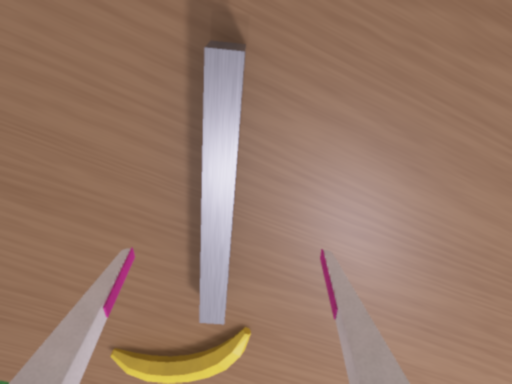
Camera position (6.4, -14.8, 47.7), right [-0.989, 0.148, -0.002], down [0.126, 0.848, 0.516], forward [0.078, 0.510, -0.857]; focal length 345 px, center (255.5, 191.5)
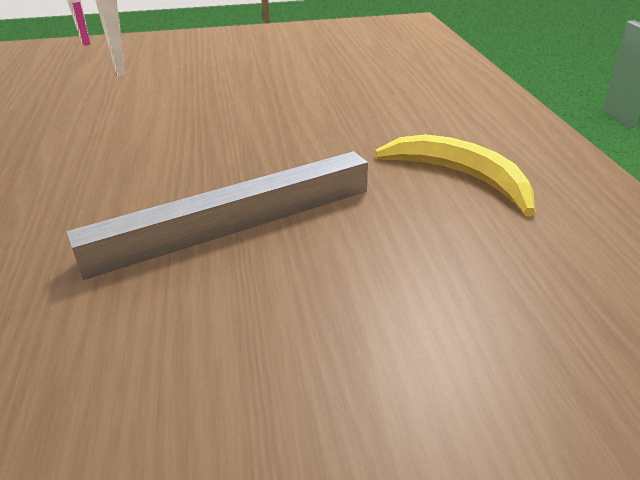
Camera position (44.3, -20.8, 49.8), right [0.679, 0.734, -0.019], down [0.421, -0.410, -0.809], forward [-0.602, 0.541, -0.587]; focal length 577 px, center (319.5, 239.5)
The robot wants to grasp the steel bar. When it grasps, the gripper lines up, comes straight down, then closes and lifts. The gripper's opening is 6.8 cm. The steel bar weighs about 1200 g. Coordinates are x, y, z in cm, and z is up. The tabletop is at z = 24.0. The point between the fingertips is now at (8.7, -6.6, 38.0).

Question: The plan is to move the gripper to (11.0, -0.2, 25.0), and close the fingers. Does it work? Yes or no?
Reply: Yes

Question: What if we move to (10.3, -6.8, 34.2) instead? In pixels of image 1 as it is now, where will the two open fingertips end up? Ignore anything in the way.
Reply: (123, 198) and (271, 199)

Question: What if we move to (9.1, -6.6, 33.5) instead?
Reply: (155, 190) and (298, 191)

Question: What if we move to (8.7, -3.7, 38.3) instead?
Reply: (156, 311) and (325, 313)

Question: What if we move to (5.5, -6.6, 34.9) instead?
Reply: (226, 196) and (383, 197)

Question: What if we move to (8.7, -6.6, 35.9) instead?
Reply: (149, 218) and (312, 219)

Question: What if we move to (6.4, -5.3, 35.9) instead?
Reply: (211, 236) and (368, 237)

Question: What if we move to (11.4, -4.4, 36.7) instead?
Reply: (101, 277) and (257, 278)

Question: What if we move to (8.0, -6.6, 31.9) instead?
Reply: (182, 171) and (314, 172)
